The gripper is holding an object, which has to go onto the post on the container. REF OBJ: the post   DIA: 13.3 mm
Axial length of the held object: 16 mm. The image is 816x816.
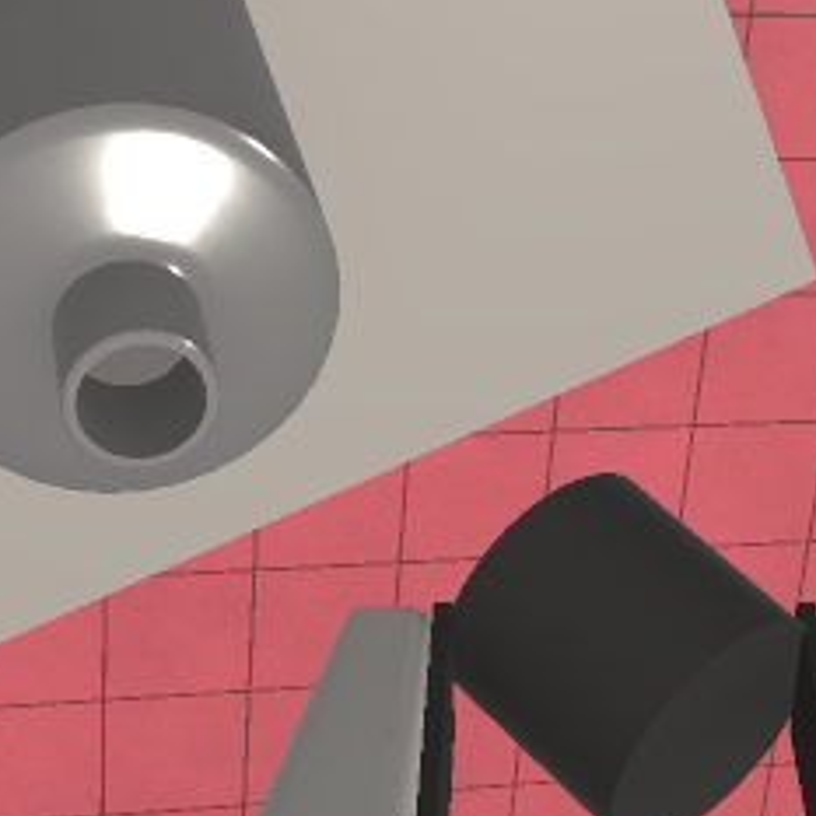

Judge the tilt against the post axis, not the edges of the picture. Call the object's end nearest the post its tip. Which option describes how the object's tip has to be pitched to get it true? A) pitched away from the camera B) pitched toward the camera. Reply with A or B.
A
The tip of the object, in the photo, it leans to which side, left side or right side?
left
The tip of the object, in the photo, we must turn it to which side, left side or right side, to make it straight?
right
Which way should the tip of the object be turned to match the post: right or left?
Right
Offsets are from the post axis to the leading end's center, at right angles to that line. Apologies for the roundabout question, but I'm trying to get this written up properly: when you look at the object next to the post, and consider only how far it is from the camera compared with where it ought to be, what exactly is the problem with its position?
It's too close to the camera
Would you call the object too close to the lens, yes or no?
Yes
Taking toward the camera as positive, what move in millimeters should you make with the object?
-4 mm
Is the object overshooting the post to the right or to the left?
right
